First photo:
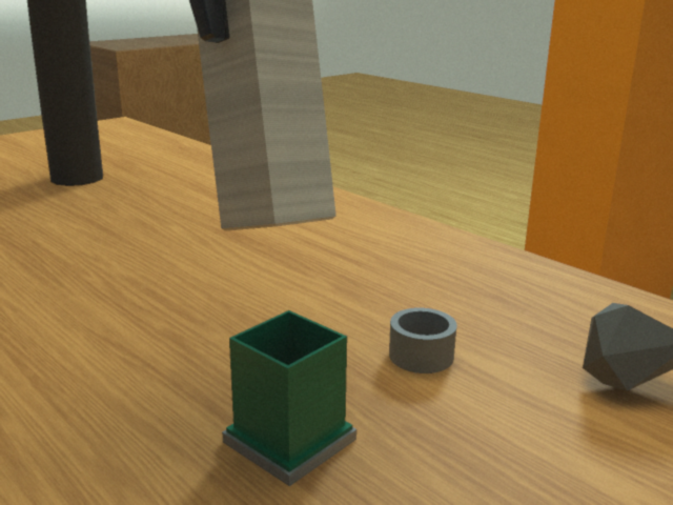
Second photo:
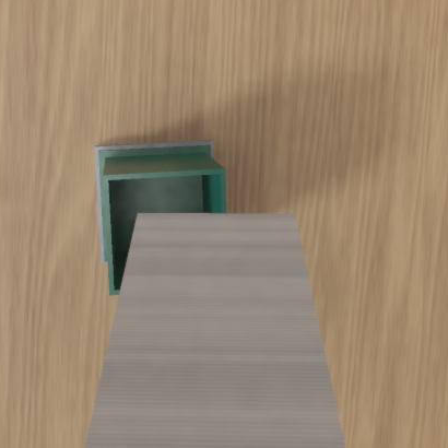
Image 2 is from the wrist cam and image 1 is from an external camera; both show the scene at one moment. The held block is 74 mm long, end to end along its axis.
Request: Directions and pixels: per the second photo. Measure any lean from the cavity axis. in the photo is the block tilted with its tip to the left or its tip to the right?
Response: right
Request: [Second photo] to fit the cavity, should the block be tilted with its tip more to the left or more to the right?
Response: left
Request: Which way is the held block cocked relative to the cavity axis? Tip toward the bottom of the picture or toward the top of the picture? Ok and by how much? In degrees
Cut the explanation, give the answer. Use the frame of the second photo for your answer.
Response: 18° up
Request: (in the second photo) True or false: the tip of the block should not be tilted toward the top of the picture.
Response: True
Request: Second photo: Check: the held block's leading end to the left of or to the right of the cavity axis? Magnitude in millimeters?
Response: 5 mm right
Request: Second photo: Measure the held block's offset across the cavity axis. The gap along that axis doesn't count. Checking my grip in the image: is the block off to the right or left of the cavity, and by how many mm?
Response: Right, 5 mm
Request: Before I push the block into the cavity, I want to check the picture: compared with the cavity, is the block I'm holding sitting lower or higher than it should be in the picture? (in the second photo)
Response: higher
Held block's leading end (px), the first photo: (279, 225)
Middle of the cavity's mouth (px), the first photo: (288, 336)
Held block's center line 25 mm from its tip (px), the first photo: (270, 149)
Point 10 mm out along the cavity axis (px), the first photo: (288, 312)
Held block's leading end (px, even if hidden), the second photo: (215, 275)
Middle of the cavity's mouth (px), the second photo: (167, 232)
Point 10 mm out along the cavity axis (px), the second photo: (170, 241)
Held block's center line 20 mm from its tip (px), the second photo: (215, 351)
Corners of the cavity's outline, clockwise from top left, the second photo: (108, 180), (220, 173), (224, 282), (114, 290)
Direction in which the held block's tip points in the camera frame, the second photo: [0.03, -0.41, 0.91]
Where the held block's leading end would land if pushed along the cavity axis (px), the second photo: (188, 223)
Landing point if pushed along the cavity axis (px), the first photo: (281, 344)
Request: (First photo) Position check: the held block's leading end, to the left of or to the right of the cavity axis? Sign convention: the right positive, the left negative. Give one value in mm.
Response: -3
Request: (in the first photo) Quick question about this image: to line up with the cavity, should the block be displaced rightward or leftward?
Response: It should be displaced rightward.
